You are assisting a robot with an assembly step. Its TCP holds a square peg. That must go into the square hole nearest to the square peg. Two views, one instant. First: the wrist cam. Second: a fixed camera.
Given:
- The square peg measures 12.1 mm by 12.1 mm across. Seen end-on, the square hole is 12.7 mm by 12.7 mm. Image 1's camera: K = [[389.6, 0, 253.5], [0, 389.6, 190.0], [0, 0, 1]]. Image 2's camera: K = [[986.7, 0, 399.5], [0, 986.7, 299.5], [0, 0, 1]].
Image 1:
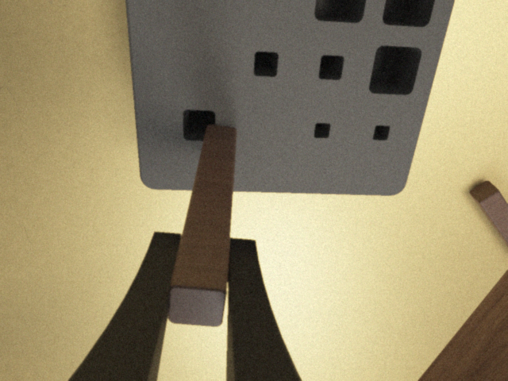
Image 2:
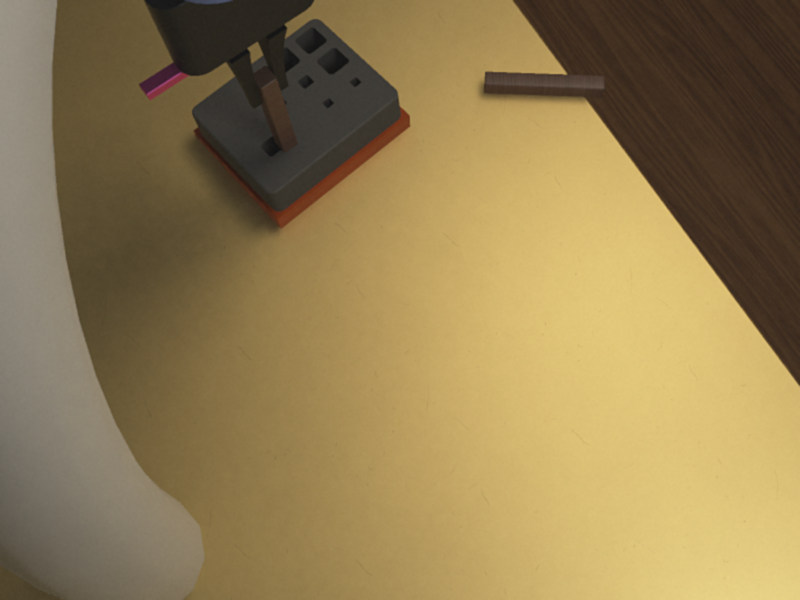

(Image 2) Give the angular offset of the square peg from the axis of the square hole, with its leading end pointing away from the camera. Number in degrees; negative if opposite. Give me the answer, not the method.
5.5

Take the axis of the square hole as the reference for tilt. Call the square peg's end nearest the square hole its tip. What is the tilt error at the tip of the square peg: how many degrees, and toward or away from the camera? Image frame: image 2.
5.5° away from the camera
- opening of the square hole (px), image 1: (199, 125)
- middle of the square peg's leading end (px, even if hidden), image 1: (220, 139)
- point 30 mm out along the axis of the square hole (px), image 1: (192, 154)
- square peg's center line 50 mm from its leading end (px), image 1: (210, 211)
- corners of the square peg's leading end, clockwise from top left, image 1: (207, 124), (236, 128), (233, 153), (205, 150)
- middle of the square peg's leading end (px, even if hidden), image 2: (286, 142)
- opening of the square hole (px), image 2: (272, 146)
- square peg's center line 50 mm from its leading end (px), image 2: (273, 106)
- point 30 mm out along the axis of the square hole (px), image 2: (263, 121)
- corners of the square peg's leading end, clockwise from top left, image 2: (275, 141), (288, 132), (298, 143), (284, 153)
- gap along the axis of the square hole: 1 mm
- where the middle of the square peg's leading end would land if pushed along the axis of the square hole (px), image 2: (286, 143)
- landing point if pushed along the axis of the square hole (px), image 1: (220, 138)

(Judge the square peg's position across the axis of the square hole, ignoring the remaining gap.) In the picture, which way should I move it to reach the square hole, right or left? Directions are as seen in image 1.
left

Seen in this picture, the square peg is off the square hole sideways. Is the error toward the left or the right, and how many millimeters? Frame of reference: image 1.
Toward the right, 9 mm
